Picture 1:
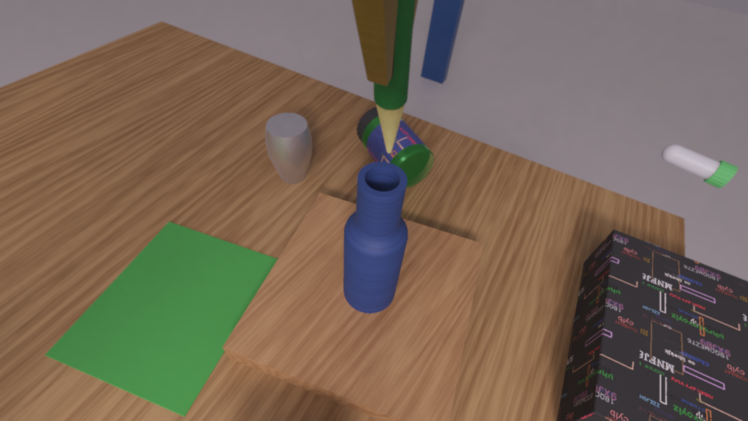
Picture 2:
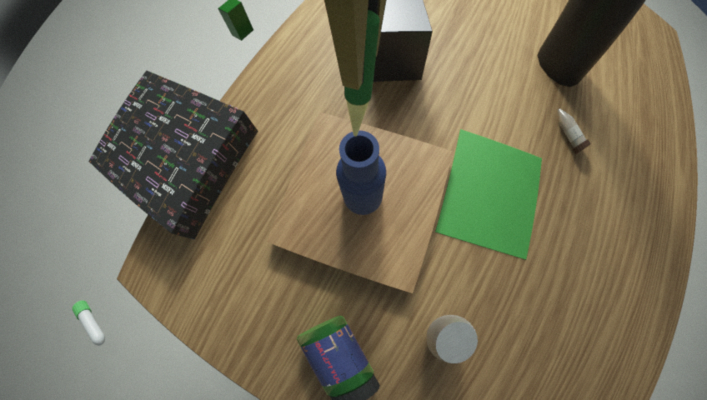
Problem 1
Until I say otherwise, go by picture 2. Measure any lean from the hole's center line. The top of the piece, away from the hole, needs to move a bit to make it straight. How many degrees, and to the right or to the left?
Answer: 6° to the left
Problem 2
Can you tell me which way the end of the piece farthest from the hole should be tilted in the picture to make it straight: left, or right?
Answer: Left
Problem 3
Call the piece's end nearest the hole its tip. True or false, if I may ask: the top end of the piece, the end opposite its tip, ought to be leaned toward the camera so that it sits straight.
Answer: True
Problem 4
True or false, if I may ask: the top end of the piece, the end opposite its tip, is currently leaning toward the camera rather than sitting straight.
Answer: False
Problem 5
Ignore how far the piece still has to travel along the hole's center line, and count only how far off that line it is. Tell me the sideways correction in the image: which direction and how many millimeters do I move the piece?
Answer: Right, 1.3 mm
